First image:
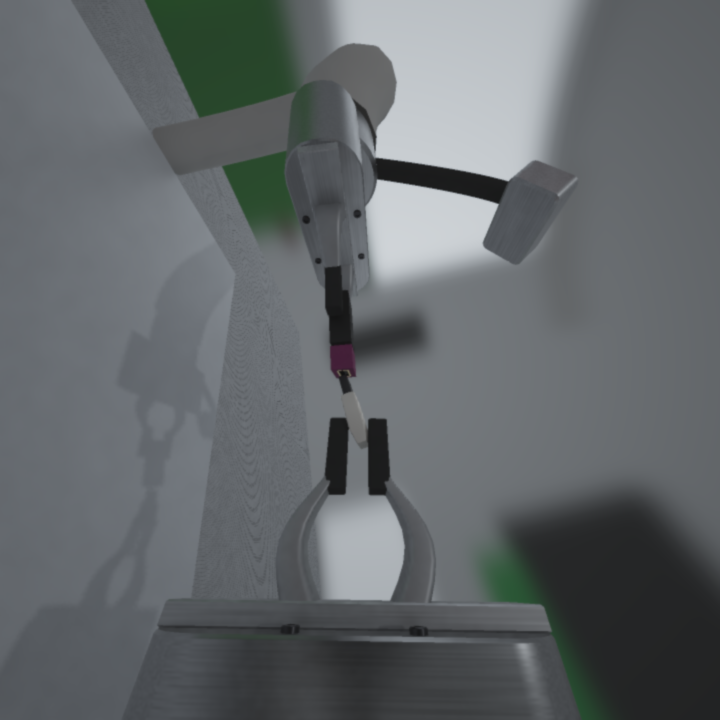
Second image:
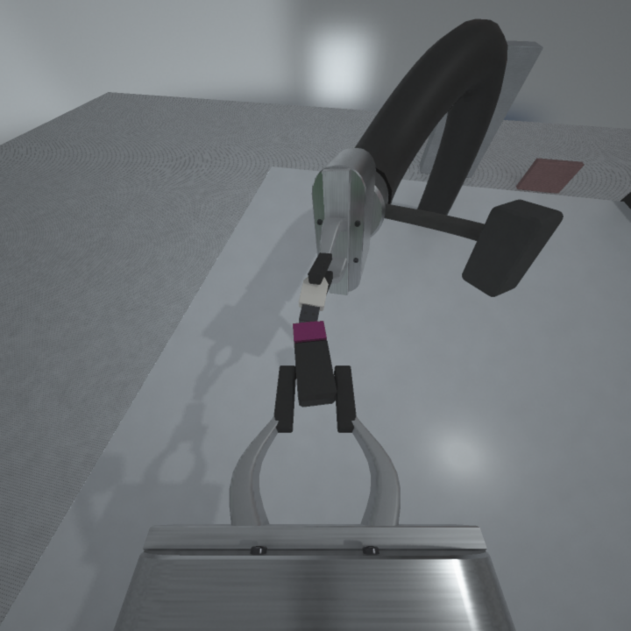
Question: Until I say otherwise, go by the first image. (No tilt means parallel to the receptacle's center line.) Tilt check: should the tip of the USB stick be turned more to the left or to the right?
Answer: right

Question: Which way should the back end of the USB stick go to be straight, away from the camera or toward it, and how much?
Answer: Away from the camera, 18.0 degrees.

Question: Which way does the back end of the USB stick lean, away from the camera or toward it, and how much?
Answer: Toward the camera, 18.0 degrees.

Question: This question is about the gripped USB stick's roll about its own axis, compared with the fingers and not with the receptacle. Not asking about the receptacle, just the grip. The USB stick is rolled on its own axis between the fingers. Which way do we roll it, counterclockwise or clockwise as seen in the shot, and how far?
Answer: Clockwise, 11.2°

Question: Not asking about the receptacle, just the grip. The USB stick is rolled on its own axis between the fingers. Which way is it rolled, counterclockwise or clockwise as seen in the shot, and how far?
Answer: Counterclockwise, 11.2°
